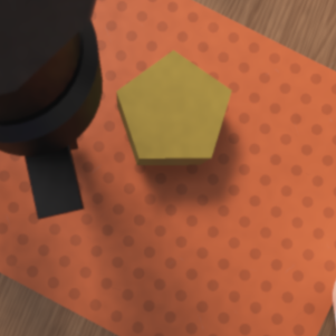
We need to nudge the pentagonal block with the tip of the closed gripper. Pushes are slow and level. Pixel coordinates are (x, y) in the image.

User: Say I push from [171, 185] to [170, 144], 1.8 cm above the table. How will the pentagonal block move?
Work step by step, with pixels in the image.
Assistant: In the image, it goes mostly up.
The center of mass is at [171, 116].
The push's line passes through the center of mass.
Pushing up, through the center of mass, slides it with almost no turn.
Answer: It slides along with almost no turn.
